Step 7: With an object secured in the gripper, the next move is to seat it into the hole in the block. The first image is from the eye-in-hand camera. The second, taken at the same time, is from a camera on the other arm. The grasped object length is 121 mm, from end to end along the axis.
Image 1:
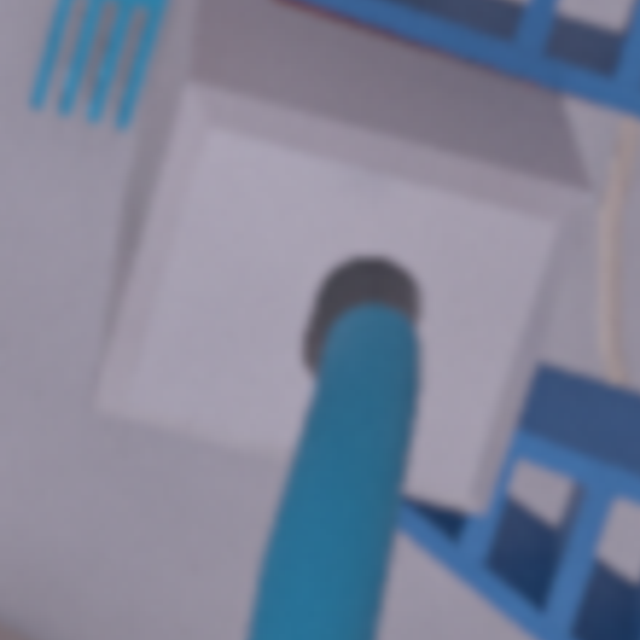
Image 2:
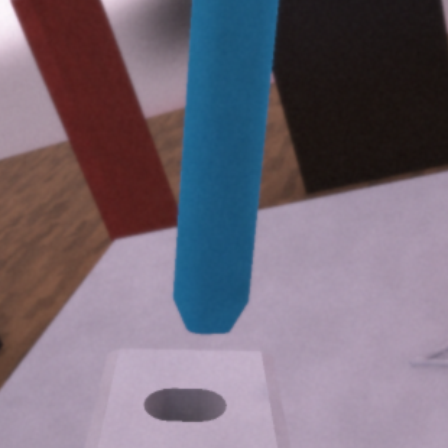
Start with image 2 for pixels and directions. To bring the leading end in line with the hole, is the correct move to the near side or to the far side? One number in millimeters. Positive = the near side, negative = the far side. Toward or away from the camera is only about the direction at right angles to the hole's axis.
0.1
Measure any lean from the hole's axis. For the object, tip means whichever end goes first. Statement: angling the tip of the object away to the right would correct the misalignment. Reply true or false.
true
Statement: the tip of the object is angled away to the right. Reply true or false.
false
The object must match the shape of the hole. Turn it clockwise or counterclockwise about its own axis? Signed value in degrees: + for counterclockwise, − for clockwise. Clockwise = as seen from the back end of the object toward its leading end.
-14
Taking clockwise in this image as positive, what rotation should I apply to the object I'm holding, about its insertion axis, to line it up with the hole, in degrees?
+14°
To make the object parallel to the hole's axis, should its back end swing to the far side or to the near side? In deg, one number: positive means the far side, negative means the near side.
-8
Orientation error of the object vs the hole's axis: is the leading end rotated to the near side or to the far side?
Near side
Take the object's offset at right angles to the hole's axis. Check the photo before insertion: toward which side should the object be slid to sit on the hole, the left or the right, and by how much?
The left, 2.9 mm
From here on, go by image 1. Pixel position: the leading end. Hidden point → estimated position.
[377, 356]
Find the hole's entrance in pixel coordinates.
[361, 326]
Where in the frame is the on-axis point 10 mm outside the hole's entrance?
[366, 385]
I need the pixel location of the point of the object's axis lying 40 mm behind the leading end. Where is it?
[319, 602]
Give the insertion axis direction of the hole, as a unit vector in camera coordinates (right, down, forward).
[0.02, -0.24, 0.97]
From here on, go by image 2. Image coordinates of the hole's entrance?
[185, 404]
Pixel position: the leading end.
[208, 328]
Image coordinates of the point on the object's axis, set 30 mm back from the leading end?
[228, 85]
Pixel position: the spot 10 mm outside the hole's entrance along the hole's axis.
[185, 339]
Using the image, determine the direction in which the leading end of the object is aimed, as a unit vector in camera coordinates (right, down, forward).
[-0.07, 0.96, 0.27]
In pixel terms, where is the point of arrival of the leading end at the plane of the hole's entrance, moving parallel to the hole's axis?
[206, 404]
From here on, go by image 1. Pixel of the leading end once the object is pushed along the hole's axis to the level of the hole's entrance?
[371, 290]
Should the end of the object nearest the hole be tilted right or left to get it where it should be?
left
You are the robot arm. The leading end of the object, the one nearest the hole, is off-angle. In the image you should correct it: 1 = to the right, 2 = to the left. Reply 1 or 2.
2
